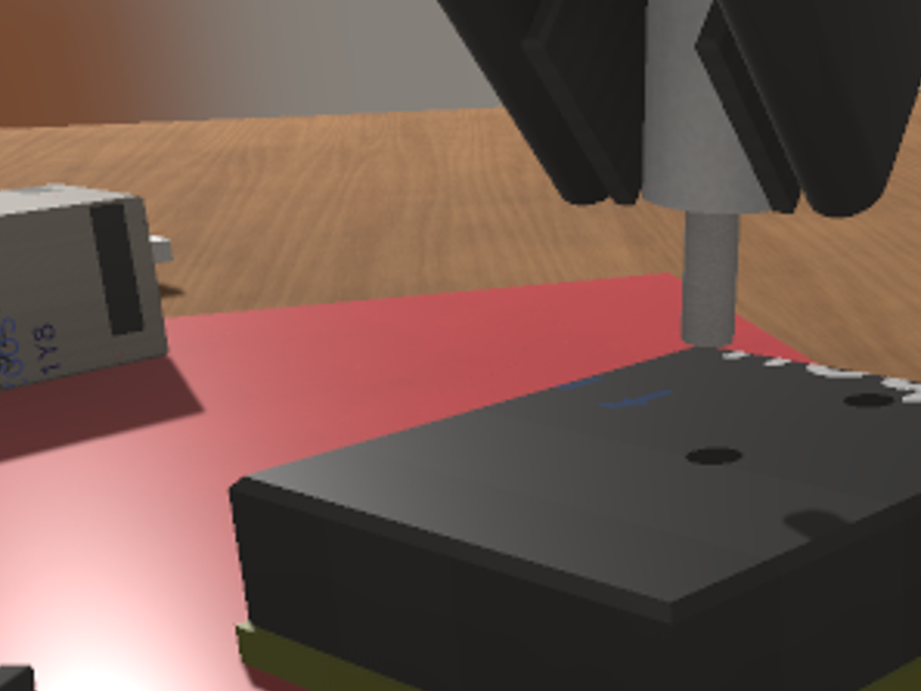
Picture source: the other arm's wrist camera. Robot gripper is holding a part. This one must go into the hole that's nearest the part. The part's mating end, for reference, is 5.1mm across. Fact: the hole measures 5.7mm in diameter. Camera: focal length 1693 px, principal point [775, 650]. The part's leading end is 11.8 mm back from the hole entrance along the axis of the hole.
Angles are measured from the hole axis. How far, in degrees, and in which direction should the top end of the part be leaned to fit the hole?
5° to the left
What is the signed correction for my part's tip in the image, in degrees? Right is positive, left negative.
5°
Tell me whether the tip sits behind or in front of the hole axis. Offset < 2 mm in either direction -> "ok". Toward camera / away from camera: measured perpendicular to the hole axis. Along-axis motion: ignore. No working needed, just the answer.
ok
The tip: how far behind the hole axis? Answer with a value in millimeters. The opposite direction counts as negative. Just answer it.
-1.2
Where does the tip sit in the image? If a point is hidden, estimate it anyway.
[707, 340]
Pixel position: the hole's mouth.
[714, 456]
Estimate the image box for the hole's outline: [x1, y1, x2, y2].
[685, 447, 743, 464]
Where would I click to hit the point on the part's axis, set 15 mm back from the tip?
[714, 179]
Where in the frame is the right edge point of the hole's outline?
[743, 455]
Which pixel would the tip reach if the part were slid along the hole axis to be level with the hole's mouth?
[711, 459]
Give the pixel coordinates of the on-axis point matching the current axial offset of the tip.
[709, 337]
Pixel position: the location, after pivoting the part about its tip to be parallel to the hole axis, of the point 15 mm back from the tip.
[700, 178]
